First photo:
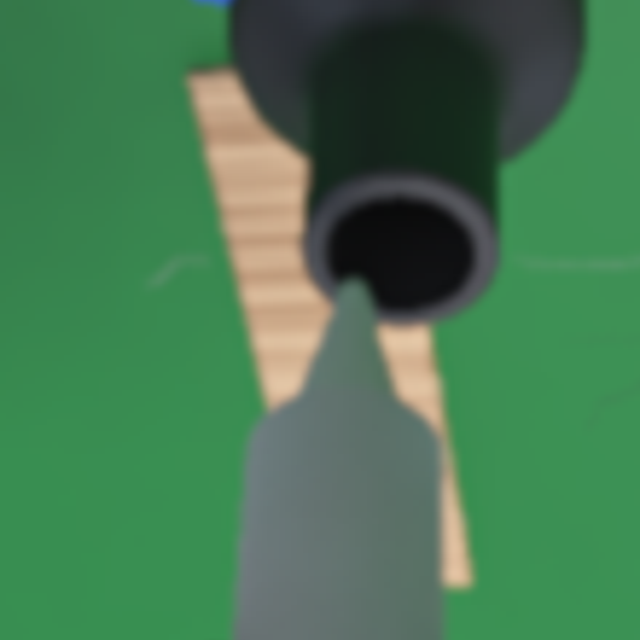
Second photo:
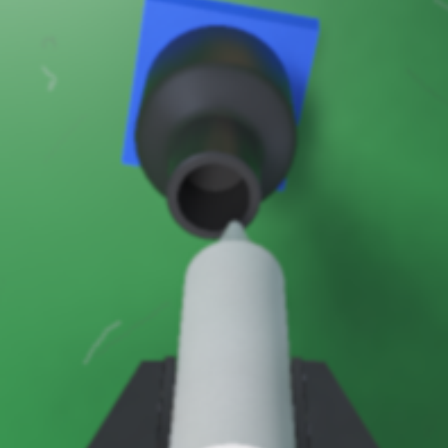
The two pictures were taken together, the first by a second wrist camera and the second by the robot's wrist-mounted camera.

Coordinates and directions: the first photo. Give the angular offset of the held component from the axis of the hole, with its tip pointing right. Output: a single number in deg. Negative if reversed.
0

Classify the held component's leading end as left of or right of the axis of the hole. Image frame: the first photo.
left

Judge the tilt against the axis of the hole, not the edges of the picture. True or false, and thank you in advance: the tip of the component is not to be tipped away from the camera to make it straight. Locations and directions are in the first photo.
True

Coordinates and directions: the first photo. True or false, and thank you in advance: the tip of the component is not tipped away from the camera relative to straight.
False

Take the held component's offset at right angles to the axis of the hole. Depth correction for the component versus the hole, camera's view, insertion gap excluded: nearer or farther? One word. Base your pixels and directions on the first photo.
farther

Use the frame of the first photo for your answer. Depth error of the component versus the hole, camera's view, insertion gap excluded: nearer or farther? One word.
nearer

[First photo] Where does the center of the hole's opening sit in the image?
(400, 255)

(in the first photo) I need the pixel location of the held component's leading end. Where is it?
(352, 292)

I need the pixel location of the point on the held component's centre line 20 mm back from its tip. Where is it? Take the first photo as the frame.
(345, 478)

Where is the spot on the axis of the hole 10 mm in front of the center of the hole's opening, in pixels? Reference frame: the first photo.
(397, 343)

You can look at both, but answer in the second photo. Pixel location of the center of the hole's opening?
(213, 198)

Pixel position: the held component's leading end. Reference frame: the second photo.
(235, 227)

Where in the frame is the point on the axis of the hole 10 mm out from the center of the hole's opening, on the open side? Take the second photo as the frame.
(212, 223)

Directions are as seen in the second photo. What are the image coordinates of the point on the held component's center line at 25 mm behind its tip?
(234, 308)

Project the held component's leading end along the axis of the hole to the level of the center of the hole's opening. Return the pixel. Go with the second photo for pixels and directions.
(234, 210)

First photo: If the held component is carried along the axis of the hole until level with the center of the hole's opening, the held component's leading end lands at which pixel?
(355, 231)

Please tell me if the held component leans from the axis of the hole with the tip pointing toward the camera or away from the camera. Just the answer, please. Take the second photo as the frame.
toward

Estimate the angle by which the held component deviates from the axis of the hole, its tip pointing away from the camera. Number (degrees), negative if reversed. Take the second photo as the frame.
-2
